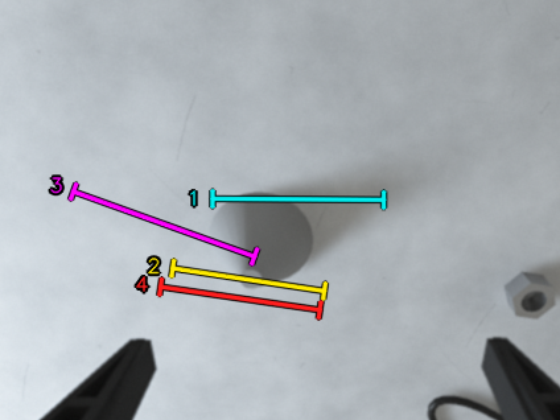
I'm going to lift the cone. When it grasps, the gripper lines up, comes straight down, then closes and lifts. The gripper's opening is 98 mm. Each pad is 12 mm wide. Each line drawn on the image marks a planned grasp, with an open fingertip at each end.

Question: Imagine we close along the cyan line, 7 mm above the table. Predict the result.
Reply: A finger catches its edge, and pushes it aside.
